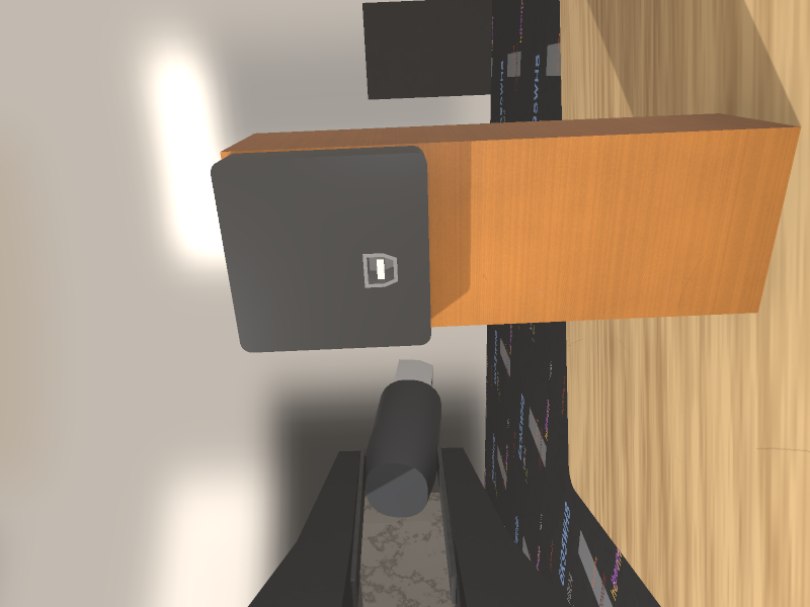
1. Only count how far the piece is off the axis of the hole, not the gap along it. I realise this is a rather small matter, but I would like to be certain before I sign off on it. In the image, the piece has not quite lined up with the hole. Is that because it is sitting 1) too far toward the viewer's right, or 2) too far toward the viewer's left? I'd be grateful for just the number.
1
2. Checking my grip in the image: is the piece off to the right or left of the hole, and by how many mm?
Right, 8.7 mm
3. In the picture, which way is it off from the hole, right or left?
right
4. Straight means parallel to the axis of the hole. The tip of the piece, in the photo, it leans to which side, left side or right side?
right
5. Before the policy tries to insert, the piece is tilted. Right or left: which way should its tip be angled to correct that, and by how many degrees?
Left, 7.4 degrees
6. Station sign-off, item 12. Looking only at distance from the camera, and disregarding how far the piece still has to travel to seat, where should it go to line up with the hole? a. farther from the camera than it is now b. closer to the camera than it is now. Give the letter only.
b
